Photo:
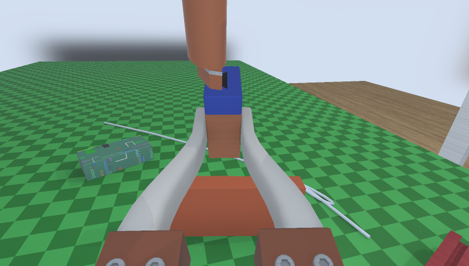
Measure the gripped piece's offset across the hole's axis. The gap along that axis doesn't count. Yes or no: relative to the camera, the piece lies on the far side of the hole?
No
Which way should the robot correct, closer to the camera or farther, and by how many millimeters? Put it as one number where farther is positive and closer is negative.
+22.3 mm
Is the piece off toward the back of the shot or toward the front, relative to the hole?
Toward the front
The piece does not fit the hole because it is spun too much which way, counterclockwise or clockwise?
counterclockwise
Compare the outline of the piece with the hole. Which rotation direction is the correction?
Clockwise
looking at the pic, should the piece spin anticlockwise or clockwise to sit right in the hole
clockwise
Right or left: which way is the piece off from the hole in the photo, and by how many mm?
Left, 5.1 mm
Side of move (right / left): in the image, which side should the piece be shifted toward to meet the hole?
Right
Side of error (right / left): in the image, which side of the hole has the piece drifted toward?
Left
